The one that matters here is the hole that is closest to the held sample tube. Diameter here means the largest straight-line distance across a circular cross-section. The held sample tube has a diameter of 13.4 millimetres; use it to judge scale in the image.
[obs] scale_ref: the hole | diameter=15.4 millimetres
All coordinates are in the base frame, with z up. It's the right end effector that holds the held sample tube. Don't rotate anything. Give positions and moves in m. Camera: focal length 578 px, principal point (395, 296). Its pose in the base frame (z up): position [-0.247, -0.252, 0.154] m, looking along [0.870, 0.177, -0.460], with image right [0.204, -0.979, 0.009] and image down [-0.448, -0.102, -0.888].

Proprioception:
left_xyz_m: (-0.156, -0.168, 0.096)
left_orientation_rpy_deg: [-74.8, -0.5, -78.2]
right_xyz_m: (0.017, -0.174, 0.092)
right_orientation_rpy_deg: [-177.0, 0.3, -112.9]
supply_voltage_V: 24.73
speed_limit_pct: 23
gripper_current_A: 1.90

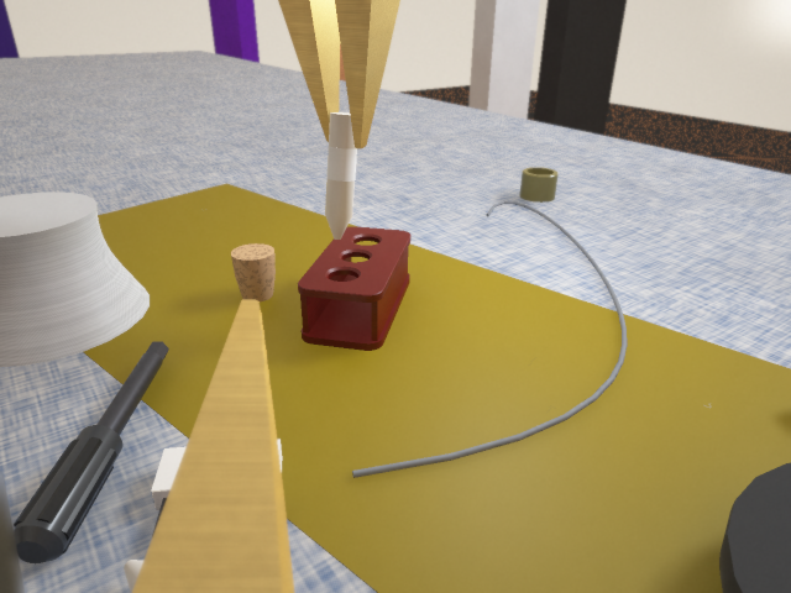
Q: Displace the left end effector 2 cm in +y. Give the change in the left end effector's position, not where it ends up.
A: (0.000, 0.020, 0.000)
